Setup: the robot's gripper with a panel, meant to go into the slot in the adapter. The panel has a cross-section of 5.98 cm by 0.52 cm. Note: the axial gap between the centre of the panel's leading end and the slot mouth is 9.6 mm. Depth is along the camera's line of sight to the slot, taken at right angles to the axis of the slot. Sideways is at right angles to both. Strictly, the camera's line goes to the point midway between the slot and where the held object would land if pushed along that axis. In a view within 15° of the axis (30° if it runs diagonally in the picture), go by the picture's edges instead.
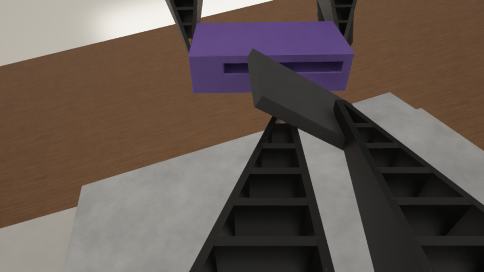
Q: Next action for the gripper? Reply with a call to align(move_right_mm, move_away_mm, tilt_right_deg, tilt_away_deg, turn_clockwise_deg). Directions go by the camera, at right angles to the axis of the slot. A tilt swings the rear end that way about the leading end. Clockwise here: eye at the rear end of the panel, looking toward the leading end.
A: align(-7.0, -5.2, -3, 4, -31)
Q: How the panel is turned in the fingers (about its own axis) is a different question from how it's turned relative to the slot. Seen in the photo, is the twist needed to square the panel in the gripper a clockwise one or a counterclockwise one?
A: It's a counterclockwise twist.
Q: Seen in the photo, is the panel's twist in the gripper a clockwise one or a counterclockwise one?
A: It's a clockwise twist.
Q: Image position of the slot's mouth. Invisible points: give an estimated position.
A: [283, 68]
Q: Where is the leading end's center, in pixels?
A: [302, 81]
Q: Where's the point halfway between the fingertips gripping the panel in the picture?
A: [311, 104]
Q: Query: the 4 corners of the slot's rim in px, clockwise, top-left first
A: [223, 64], [343, 62], [341, 71], [224, 73]
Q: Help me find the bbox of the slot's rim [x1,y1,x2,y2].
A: [223, 62, 343, 73]
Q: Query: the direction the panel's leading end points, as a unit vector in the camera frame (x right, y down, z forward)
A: [-0.04, -0.58, 0.81]
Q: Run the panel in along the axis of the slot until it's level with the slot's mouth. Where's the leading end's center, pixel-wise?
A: [299, 72]
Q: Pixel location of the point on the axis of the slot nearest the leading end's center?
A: [285, 77]
